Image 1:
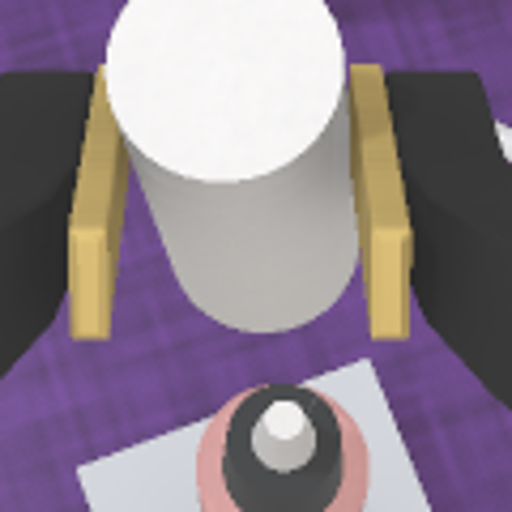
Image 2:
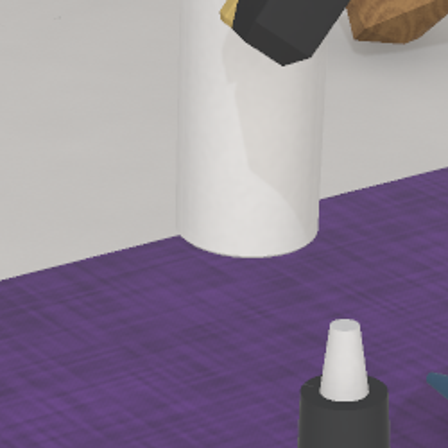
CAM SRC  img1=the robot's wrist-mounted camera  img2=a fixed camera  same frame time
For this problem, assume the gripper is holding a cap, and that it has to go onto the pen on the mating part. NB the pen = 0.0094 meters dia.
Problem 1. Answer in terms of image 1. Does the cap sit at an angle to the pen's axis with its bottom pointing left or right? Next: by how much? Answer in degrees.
3° right
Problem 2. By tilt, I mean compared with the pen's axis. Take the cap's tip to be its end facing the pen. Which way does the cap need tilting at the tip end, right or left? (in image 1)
Left
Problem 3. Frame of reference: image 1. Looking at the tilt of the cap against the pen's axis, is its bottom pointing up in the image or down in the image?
Up
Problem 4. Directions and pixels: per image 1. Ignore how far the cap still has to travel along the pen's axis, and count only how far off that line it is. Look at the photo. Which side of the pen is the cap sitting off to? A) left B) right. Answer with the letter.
A
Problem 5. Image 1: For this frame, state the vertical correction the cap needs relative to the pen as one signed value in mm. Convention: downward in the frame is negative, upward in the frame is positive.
-10 mm
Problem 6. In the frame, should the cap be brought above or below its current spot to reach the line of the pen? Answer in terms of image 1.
Below
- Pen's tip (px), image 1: (284, 419)
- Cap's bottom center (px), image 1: (264, 240)
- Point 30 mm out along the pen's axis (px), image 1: (288, 313)
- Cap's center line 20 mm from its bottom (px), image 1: (245, 158)
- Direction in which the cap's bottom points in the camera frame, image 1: [0.07, 0.28, 0.96]
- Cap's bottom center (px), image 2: (246, 228)
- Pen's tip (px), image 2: (344, 325)
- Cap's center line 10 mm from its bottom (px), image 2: (250, 125)
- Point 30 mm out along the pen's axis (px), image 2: (347, 17)
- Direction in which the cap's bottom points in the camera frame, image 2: [-0.08, 0.87, 0.49]
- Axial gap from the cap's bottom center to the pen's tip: 11 mm
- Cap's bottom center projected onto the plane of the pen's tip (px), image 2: (247, 343)
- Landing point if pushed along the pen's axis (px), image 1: (264, 284)
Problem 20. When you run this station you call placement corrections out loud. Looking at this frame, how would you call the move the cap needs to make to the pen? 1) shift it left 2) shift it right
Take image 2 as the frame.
2
